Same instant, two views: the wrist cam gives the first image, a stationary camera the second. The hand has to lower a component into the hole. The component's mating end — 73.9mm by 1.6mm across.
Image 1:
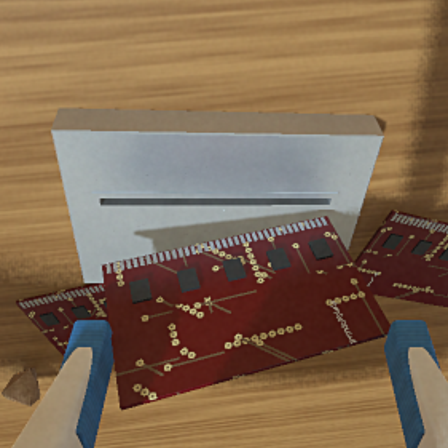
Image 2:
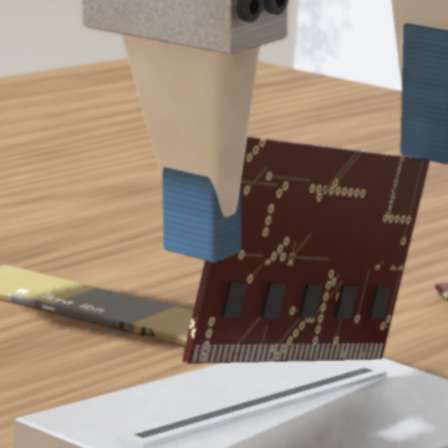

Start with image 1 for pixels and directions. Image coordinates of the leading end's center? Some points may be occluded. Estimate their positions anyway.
[219, 240]

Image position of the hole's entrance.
[218, 201]

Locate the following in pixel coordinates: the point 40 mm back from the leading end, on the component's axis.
[257, 347]

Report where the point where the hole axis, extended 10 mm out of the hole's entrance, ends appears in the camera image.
[220, 223]

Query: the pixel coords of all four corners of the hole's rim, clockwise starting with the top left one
[100, 198], [330, 198], [328, 205], [101, 205]

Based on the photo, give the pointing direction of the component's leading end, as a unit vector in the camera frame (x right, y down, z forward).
[-0.29, -0.69, 0.67]

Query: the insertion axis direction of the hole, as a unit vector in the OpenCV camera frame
[-0.10, -0.69, 0.72]

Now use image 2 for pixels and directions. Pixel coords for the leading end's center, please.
[288, 360]

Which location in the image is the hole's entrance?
[260, 400]

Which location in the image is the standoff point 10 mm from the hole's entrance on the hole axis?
[264, 356]

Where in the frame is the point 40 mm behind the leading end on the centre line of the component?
[331, 178]

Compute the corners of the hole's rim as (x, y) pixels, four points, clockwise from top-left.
[134, 434], [363, 367], [373, 370], [144, 437]

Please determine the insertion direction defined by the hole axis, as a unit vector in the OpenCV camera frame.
[-0.09, 0.96, 0.28]

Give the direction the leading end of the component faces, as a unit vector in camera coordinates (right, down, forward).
[-0.23, 0.96, 0.14]

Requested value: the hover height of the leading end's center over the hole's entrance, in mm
10.9 mm

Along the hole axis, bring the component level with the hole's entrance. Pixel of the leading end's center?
[284, 409]

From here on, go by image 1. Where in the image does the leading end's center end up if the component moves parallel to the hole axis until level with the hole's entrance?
[217, 217]

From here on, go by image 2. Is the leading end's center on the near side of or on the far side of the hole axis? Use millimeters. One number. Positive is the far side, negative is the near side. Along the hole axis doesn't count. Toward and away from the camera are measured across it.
-4.3

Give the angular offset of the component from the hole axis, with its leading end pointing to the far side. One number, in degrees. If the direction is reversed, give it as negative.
-8

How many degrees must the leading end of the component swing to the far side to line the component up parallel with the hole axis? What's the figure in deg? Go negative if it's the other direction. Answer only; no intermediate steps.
+8

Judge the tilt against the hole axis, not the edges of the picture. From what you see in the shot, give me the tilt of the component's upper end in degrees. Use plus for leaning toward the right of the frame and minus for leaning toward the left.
8°

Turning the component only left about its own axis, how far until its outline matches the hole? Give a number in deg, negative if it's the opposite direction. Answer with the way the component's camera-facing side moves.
+5

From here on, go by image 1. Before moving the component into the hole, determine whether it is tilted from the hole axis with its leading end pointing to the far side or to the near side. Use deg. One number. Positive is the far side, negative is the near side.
-2

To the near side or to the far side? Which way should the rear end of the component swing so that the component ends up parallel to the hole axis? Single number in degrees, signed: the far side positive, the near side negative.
-2
